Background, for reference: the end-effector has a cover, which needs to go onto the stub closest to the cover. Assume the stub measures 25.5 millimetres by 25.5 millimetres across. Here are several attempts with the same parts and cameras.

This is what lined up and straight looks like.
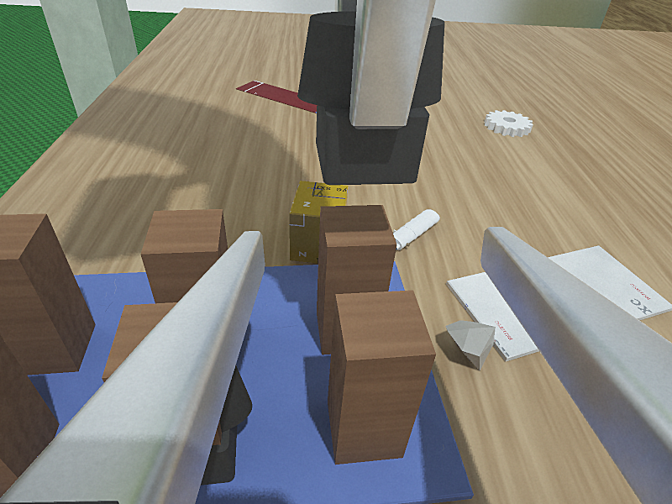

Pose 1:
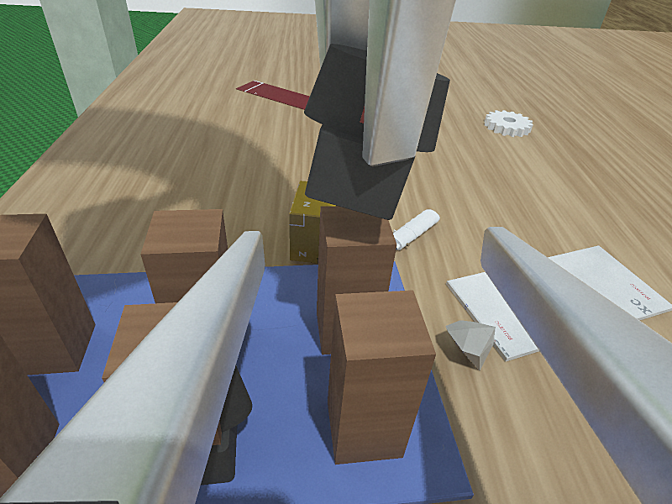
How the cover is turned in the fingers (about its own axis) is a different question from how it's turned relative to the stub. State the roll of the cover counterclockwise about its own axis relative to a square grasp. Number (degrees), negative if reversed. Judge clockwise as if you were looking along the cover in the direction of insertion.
-28.4

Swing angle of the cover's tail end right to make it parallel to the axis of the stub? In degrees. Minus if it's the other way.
-10.6

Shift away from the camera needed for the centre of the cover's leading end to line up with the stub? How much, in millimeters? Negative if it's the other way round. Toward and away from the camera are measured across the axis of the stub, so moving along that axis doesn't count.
1.0
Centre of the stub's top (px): x=356, y=224
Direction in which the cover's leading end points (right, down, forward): [-0.25, 0.81, 0.53]

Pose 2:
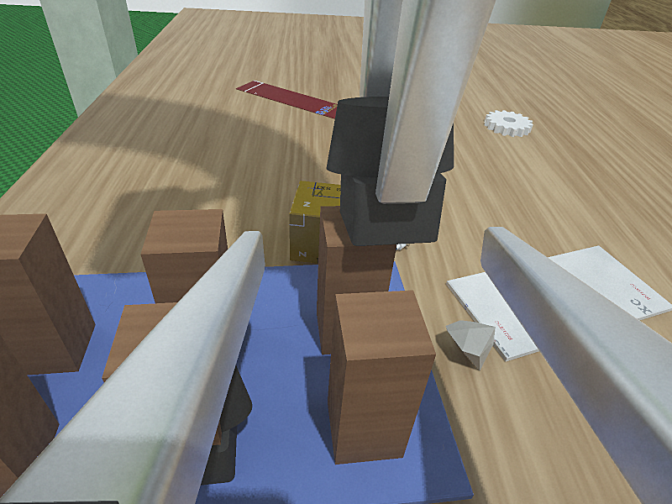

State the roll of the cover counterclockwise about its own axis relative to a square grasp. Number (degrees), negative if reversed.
0.0

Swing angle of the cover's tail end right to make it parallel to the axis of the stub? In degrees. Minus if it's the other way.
3.2

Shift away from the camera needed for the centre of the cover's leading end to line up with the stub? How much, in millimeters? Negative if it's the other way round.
2.4
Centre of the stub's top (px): x=356, y=224
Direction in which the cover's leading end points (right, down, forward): [-0.02, 0.87, 0.49]

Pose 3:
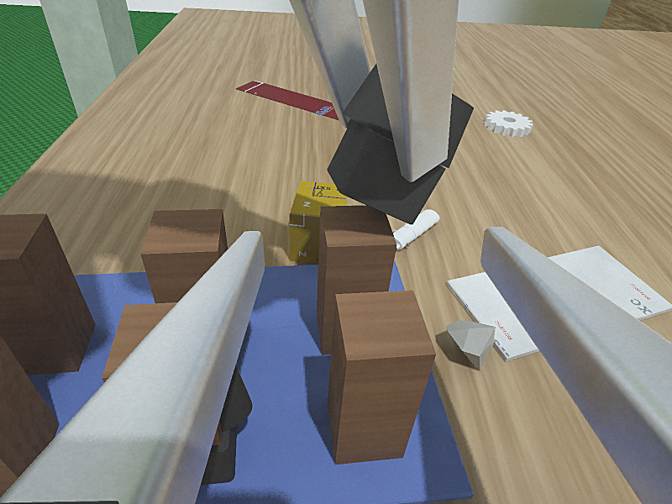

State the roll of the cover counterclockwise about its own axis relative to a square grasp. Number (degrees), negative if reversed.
-26.6

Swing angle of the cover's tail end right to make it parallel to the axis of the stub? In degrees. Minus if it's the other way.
-21.7

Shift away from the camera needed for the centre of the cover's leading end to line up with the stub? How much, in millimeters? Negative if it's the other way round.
-4.2
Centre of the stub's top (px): x=356, y=224
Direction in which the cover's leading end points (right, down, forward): [-0.45, 0.83, 0.32]

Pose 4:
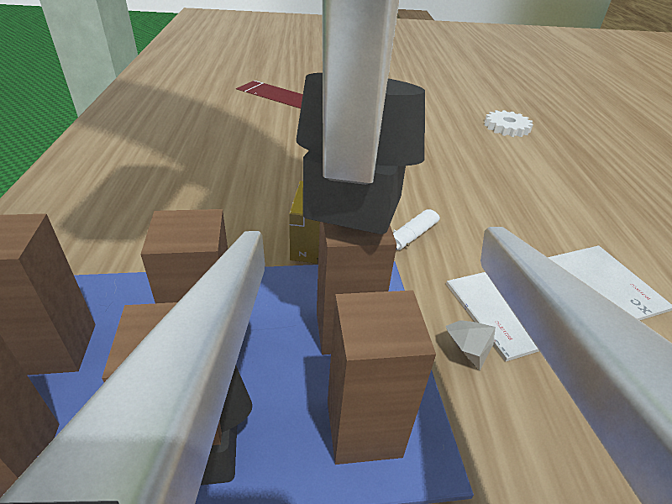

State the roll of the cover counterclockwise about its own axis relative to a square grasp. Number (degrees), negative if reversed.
-9.5

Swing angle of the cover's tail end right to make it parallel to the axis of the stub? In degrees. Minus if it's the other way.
0.8

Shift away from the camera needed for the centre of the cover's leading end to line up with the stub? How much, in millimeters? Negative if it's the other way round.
-0.8
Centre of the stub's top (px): x=356, y=224
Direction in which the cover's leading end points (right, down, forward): [-0.04, 0.80, 0.60]

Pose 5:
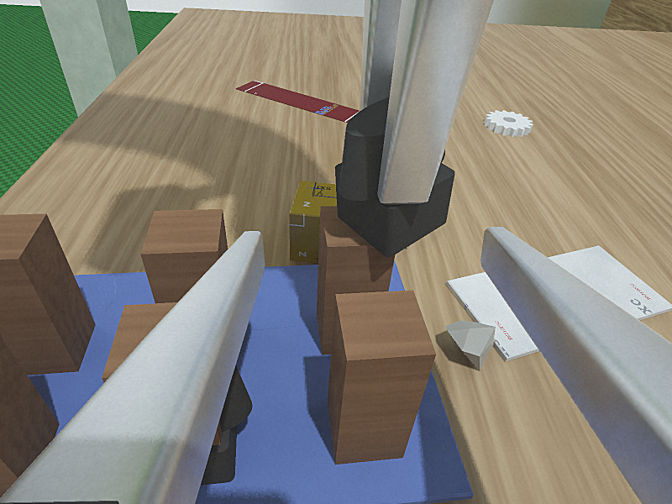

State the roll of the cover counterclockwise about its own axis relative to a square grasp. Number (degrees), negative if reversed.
29.9

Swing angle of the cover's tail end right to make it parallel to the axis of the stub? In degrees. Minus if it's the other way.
4.6

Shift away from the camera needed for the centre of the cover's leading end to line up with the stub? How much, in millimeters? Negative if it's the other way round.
-3.2
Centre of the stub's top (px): x=356, y=224
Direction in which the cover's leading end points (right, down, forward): [0.04, 0.69, 0.72]

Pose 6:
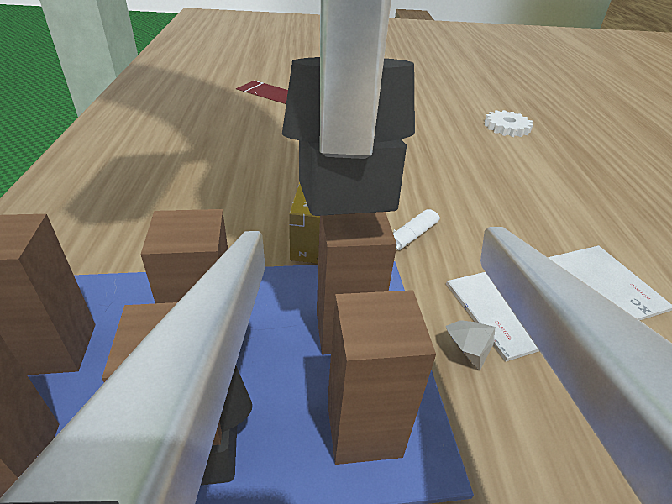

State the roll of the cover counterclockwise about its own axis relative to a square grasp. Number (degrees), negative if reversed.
13.2

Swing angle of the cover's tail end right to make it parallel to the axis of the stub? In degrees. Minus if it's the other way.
1.0

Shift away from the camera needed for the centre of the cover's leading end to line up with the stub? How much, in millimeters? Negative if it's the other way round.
1.3
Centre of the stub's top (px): x=356, y=224
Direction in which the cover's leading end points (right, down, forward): [-0.05, 0.84, 0.54]

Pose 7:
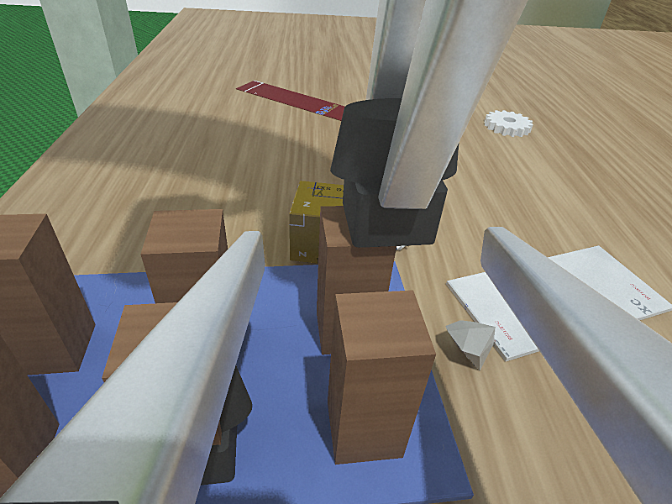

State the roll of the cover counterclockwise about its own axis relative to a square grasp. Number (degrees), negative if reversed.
0.2

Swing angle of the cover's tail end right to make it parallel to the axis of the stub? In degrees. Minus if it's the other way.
0.2

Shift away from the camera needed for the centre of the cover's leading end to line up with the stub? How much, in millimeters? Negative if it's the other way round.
-2.8
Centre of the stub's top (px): x=356, y=224
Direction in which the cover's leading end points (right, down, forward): [-0.05, 0.76, 0.65]
